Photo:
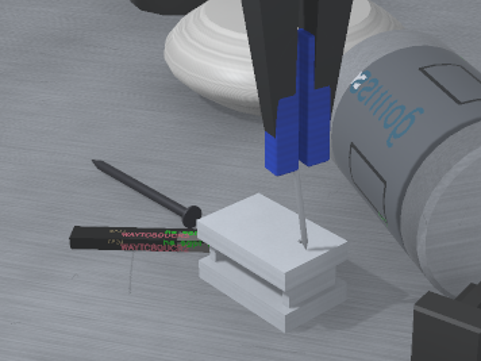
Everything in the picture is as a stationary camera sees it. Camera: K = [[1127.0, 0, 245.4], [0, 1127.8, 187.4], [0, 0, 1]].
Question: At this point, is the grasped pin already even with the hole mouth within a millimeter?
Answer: Yes
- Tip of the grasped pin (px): (305, 249)
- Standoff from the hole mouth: 0 mm
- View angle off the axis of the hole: 58.5°
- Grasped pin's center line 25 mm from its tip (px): (297, 182)
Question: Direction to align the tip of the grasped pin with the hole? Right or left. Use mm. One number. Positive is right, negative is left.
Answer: -1
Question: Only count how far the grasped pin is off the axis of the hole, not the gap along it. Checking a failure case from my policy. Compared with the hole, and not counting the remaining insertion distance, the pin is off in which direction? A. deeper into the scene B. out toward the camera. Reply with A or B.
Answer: B
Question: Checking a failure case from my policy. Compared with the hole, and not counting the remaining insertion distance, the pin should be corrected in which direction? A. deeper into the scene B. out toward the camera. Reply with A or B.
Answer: A
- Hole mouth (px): (303, 241)
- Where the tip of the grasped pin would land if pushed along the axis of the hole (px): (305, 249)
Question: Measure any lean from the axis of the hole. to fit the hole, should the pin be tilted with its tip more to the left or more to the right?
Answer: left
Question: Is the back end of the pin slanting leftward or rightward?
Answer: It slants leftward.
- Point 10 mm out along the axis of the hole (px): (303, 214)
